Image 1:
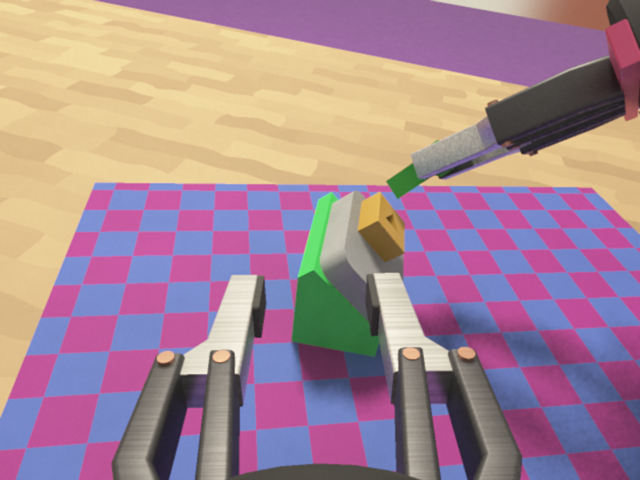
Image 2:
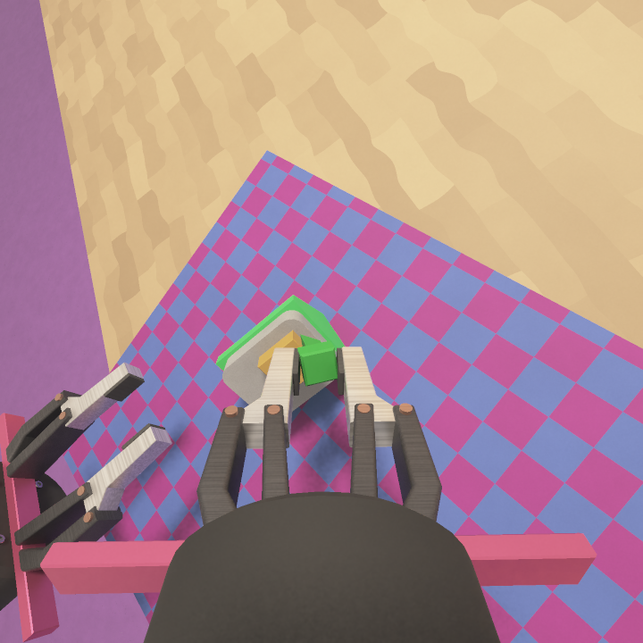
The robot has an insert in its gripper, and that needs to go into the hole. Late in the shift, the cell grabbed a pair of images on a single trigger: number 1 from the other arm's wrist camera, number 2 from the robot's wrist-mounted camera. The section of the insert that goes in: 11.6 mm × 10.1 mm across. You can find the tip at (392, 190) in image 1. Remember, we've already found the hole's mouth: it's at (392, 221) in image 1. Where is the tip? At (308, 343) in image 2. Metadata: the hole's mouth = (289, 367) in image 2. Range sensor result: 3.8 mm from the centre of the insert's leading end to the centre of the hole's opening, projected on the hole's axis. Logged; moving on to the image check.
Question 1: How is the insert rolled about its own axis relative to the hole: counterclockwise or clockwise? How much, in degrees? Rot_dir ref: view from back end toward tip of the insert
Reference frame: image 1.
32 deg clockwise
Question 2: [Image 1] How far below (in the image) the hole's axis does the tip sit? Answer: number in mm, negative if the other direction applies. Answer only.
-14.7
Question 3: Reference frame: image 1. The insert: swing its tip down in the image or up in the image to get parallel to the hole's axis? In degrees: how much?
6 deg up
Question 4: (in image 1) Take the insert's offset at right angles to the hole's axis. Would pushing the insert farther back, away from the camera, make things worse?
Yes
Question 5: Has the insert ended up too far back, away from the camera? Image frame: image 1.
Yes
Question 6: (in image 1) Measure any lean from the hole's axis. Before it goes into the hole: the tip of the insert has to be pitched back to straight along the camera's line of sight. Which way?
Away from the lens
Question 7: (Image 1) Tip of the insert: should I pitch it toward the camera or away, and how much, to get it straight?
Away, 8°
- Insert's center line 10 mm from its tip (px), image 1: (408, 179)
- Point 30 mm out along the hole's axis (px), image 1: (444, 195)
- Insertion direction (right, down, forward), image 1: [-0.77, 0.41, 0.48]
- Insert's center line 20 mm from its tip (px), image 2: (314, 356)
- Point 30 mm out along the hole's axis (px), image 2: (289, 398)
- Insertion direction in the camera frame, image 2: [-0.08, -0.38, 0.92]
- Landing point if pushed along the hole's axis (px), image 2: (307, 340)
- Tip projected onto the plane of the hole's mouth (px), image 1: (386, 193)
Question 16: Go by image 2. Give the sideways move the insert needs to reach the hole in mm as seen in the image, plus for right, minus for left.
-10.6 mm
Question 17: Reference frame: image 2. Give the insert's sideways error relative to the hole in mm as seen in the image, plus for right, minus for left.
+10.6 mm
